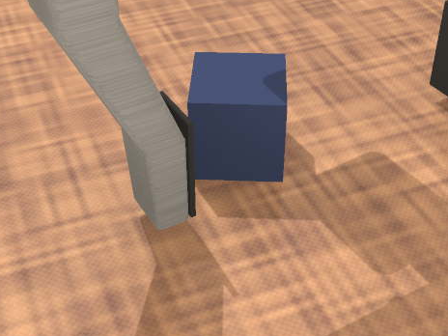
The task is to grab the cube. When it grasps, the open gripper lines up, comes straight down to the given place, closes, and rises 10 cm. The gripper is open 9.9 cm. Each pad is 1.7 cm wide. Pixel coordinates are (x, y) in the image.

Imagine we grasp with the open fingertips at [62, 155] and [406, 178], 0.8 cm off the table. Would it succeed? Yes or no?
Yes
